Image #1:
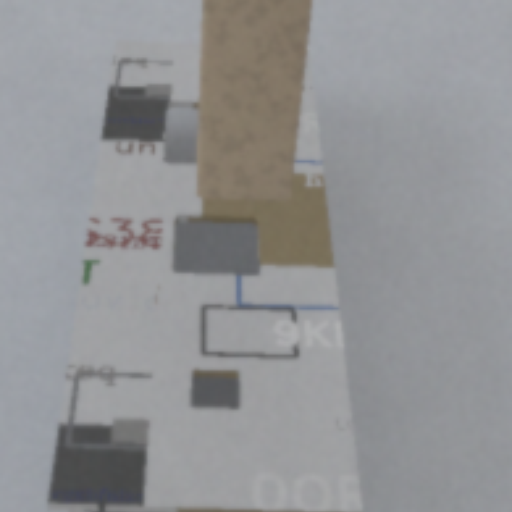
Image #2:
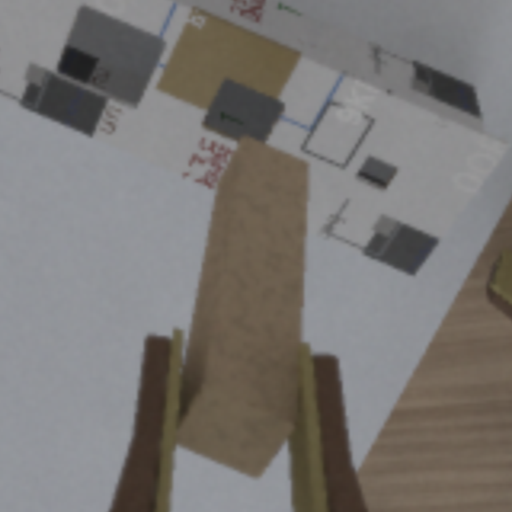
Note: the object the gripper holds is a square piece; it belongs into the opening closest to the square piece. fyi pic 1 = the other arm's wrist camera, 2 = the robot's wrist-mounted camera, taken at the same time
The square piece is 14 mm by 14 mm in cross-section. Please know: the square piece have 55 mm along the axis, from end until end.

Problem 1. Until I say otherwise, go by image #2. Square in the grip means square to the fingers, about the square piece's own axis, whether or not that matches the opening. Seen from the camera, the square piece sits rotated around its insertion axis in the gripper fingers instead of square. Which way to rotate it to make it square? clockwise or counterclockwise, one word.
counterclockwise
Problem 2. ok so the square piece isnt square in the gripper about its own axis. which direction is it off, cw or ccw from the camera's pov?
cw
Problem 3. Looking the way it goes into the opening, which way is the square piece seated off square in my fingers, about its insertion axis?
Clockwise
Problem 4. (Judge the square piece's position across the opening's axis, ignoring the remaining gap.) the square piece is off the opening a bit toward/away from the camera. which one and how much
toward, 1.6 mm
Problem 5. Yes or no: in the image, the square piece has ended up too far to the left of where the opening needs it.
No
